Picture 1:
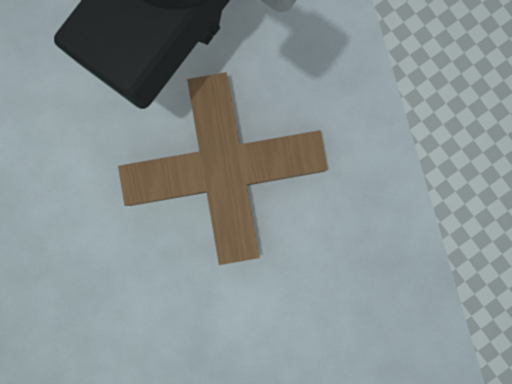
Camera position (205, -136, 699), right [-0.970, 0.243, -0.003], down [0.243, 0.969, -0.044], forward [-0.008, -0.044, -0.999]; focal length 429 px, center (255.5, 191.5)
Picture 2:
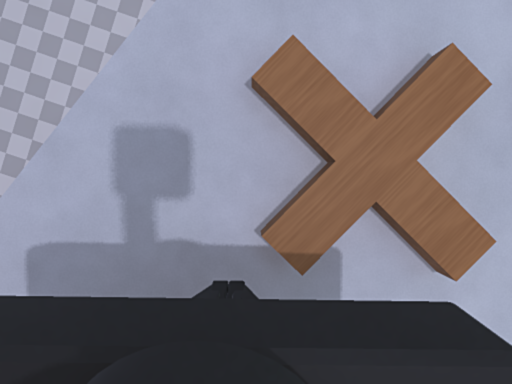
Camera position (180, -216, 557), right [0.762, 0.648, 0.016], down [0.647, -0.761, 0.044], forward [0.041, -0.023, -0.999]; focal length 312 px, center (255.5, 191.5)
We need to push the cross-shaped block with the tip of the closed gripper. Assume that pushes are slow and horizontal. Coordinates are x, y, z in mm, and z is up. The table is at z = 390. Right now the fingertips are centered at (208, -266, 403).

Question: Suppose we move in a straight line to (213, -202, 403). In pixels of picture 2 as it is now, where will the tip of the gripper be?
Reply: (319, 201)

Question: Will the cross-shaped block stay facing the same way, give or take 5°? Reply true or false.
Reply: true

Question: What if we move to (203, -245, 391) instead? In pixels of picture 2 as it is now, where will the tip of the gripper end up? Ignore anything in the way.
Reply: (248, 248)

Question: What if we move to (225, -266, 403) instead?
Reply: (253, 312)
